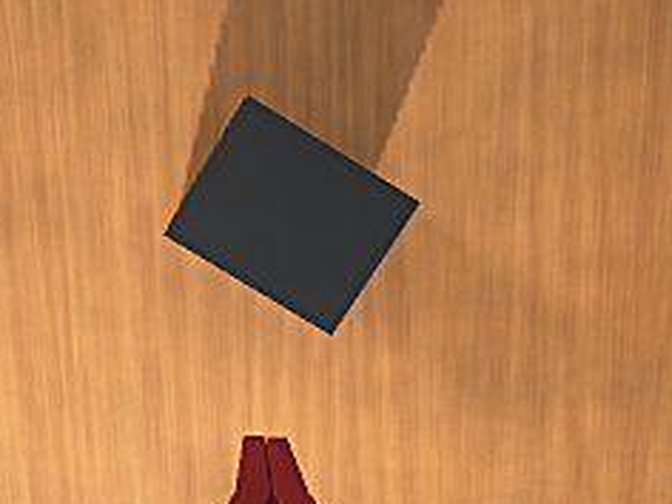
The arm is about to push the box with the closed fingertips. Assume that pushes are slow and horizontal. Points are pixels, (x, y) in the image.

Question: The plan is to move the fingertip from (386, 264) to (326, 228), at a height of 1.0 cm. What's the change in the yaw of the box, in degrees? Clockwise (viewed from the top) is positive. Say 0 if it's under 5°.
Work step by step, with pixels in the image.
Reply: In the image, it goes mostly left.
The center of mass is at (281, 204). Projected to the push's height, it's at (276, 195).
The push's line passes through the center of mass.
Pushing left, through the center of mass, slides it with almost no turn.
Answer: 0
